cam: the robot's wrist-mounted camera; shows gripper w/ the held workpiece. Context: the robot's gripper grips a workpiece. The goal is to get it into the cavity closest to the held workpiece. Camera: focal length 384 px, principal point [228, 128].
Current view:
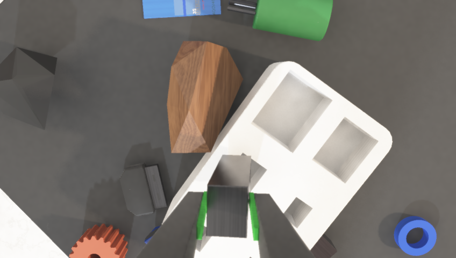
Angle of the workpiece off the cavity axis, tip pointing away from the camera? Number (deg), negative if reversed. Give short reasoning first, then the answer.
If it were straight, the workpiece would be seen about 16° from end-on
It's seen about 13° from end-on
Its back end leans 16 - 13 = 3° towards the camera, so its tip points away from the camera
Answer: 3

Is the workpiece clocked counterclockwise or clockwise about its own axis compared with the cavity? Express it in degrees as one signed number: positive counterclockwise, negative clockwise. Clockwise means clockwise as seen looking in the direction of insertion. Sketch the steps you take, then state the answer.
Across its tip, its midline runs from [222, 172] to [249, 173]
Matched to the cavity, that would run from [225, 165] to [247, 180]
So it's rolled about 34° counterclockwise
Answer: 34

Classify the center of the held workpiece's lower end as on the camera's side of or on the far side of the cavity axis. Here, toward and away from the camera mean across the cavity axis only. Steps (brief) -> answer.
Tip at [236, 173], cavity at [243, 176]
Gap along the axis ≈ 7.5 mm
Pushed straight in, it lands at [236, 169]
Its miss has a component of 7.2 px towards the camera
Scale that way ≈ 1.57 px/mm
Offset = 7.2 / 1.57 = 4.6 mm
Answer: camera's side

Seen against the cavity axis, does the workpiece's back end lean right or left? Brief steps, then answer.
Tip at [236, 173]
50 mm back along its center line: [230, 196]
If it were straight, that would be at [238, 202]
The difference has a component of 7.0 px left
At about 2.14 px/mm, that's 7.0 / 2.14 = 3.3 mm
Its back end leans asin(3.3 / 50) = 4° that way, so its tip points right
Answer: left
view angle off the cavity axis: 16°
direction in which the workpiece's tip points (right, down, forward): [0.07, -0.11, 0.99]
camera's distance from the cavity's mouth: 23.9 cm
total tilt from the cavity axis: 5°
